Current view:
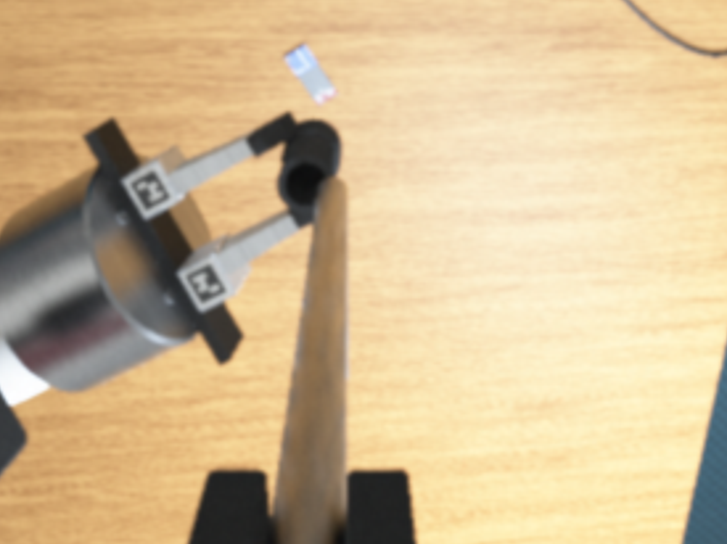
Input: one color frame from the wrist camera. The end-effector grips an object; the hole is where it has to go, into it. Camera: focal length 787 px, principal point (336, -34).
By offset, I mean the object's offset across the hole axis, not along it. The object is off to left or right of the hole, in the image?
Right

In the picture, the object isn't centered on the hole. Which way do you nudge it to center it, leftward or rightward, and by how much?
Leftward, 9.1 mm

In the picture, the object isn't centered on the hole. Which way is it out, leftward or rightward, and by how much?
Rightward, 9.1 mm
